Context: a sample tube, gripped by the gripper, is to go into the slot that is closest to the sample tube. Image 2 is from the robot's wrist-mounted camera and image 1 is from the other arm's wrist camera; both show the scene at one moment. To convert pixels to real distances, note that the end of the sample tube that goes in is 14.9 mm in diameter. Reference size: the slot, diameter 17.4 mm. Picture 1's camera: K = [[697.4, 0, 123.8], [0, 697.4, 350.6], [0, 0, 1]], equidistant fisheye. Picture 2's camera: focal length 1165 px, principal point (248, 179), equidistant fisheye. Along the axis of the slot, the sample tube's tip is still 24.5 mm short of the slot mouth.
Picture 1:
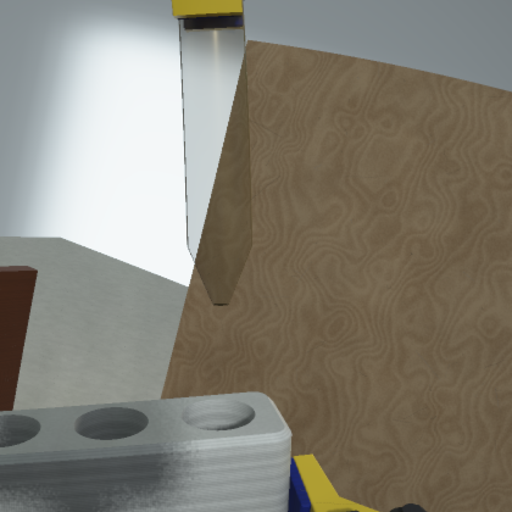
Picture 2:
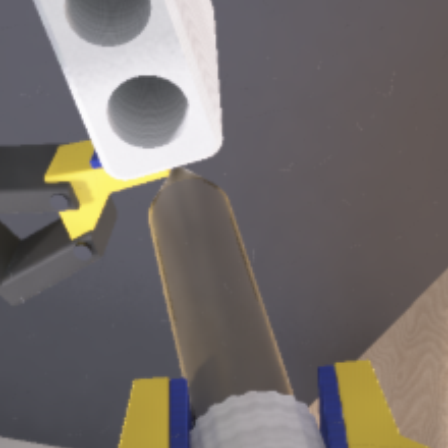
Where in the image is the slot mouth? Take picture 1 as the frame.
(218, 414)
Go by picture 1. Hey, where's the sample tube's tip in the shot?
(220, 304)
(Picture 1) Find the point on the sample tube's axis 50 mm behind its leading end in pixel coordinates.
(214, 85)
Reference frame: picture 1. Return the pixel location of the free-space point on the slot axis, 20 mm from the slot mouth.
(216, 332)
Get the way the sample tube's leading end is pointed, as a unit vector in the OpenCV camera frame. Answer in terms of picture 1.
[0.04, 0.98, 0.21]
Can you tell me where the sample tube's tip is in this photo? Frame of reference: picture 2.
(179, 175)
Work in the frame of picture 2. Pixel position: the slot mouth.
(148, 112)
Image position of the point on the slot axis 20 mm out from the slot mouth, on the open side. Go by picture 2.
(145, 162)
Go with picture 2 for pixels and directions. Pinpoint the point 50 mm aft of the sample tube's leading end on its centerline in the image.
(225, 343)
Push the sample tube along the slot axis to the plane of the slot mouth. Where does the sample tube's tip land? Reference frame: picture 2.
(178, 112)
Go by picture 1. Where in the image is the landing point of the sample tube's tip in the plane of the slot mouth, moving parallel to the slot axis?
(222, 402)
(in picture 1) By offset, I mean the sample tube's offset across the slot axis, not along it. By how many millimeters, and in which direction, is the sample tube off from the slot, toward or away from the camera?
6 mm away from the camera
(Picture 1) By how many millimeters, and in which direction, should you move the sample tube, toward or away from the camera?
6 mm toward the camera
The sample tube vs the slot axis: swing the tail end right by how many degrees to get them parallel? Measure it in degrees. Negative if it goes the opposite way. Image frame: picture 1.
-1
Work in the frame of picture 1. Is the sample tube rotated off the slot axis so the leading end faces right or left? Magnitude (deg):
left, 1°
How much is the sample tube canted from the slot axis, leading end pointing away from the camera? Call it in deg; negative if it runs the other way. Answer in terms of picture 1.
-8
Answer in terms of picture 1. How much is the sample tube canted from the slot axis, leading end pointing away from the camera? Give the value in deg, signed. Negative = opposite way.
-8
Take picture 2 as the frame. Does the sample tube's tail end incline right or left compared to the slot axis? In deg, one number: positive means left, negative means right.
-8
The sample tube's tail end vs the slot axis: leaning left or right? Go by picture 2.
right
